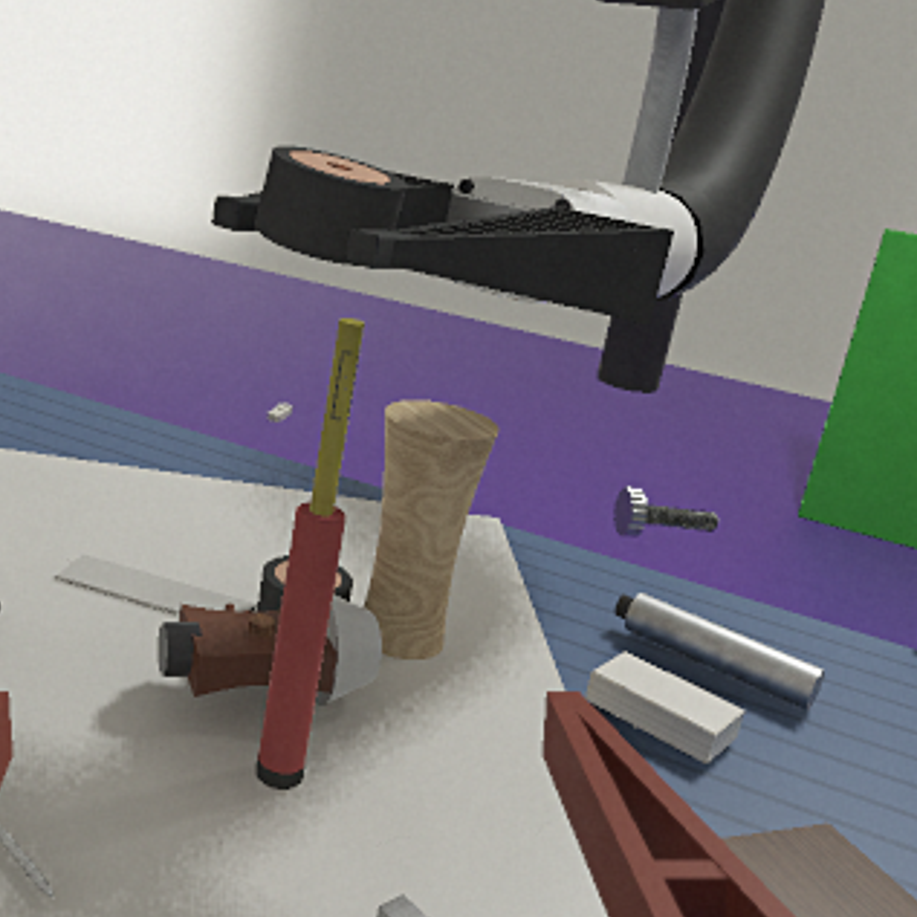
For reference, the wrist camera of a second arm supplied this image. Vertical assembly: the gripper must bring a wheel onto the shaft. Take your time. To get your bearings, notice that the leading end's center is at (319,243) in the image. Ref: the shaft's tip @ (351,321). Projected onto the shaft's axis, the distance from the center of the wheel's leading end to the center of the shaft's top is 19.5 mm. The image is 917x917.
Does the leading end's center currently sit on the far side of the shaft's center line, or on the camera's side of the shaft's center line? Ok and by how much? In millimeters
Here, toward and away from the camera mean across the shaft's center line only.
Hard to tell from this view: probably between 6.0 mm to the camera's side and 8.0 mm to the far side. I'd look again from closer, or from another side.

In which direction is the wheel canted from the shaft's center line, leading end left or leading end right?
left

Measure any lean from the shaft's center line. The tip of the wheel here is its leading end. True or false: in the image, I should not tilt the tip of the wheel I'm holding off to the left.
True

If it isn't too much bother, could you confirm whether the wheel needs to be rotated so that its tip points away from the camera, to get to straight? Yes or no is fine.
No

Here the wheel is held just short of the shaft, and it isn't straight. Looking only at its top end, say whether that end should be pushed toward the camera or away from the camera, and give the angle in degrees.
Away from the camera, 4°

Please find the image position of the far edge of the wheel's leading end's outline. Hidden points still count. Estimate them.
(323,228)

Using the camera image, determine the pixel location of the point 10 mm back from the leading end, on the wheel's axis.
(329,204)

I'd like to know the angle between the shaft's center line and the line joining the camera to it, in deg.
77

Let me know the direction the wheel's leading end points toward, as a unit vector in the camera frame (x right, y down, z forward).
[-0.25, 0.89, 0.37]

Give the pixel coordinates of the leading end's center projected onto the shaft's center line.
(363,247)

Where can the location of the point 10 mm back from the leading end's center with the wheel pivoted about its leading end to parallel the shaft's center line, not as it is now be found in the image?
(325,203)

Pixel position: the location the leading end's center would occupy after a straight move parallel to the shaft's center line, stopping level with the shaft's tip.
(308,318)

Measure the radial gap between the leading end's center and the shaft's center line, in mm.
11.9
